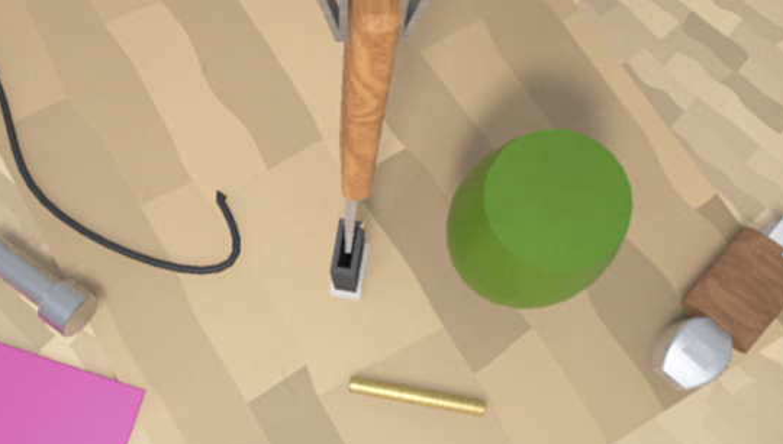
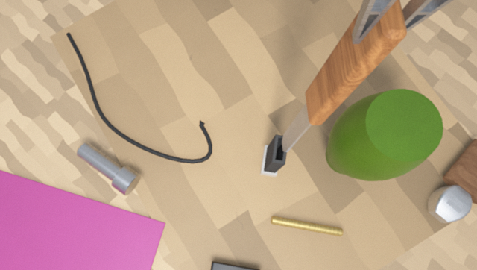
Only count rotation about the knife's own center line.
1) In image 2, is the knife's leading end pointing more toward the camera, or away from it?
away
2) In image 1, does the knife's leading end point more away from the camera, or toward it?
away
